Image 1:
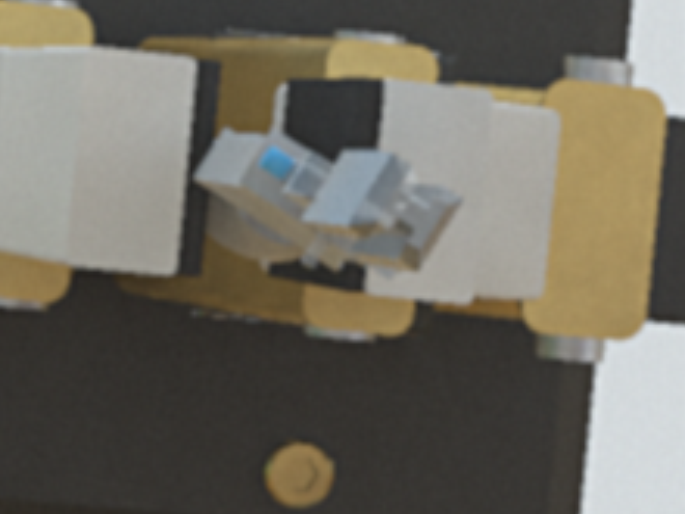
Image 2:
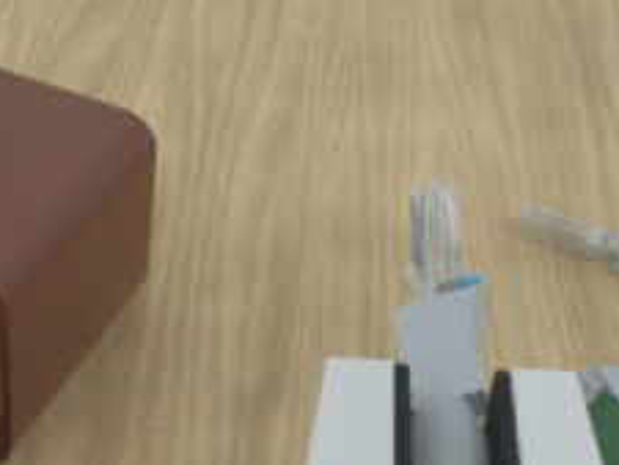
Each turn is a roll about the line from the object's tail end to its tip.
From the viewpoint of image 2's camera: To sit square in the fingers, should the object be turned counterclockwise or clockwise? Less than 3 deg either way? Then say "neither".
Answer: Clockwise
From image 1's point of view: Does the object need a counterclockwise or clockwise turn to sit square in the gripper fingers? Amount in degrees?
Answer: Counterclockwise, 27.0 deg
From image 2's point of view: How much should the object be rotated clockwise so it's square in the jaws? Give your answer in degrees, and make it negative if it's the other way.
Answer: 27.0
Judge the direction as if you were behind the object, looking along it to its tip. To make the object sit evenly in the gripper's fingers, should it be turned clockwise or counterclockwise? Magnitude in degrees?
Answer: Clockwise, 27.0 deg
